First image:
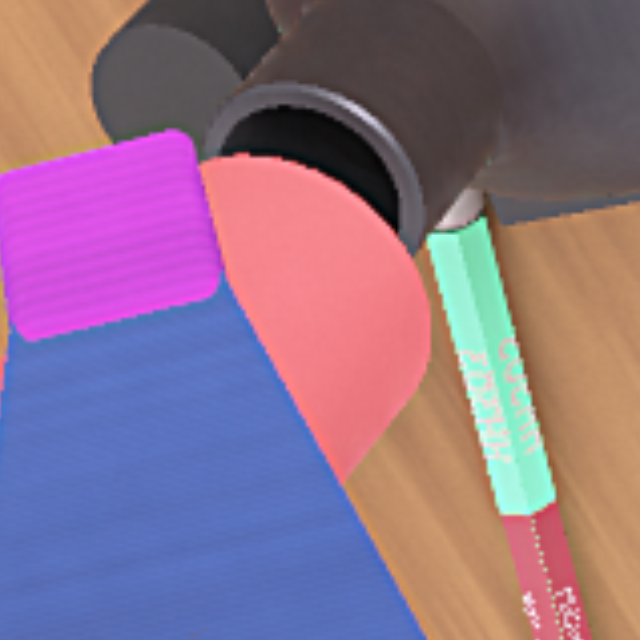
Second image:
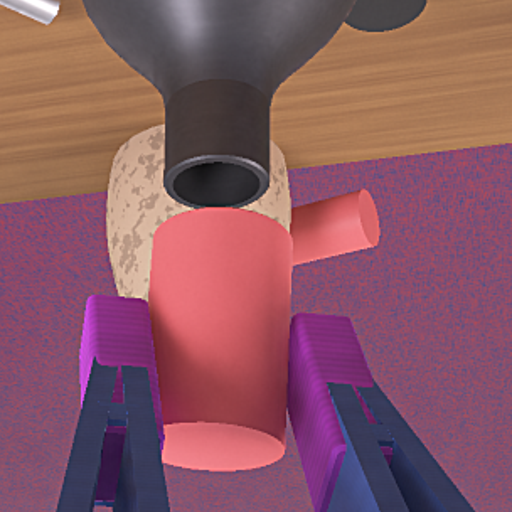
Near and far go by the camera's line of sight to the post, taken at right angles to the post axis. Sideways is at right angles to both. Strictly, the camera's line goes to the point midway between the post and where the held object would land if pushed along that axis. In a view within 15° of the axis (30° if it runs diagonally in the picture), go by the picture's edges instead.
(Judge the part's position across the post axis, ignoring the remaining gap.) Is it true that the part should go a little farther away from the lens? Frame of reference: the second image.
Yes
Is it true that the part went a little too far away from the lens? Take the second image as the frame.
No
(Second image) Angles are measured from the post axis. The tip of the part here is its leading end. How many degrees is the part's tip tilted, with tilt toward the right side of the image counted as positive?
2°
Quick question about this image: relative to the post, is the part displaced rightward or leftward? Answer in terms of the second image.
It's displaced rightward.
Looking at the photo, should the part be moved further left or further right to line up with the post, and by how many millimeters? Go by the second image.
Further left, 0.9 mm
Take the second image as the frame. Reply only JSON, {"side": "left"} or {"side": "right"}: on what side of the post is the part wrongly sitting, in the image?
{"side": "right"}
